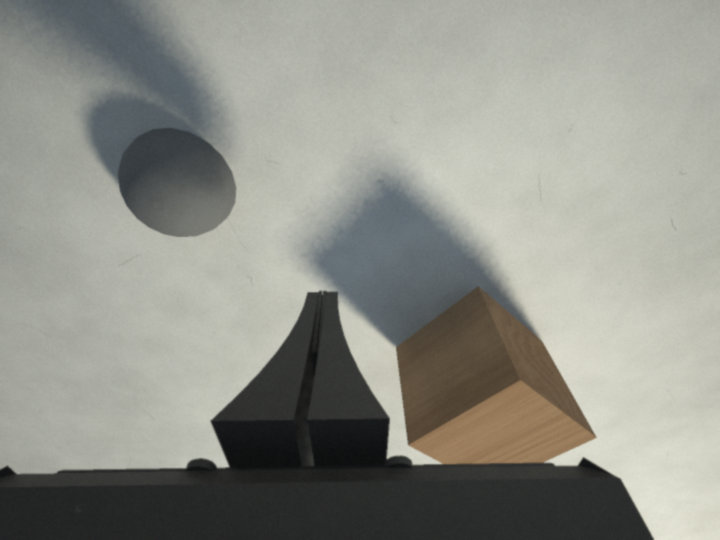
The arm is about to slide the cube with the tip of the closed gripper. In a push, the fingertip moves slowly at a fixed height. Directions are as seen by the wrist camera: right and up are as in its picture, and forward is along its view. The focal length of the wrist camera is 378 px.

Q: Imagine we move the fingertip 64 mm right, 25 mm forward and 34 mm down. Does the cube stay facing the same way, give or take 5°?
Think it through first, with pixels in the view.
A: The push goes from [324, 312] to [500, 394].
In the view, it goes mostly right.
The center of mass is at [483, 386]. Projected to the push's height, it's at [494, 420].
The push's line passes above the center of mass.
Pushing right, above the center of mass, turns it clockwise.
Answer: No.
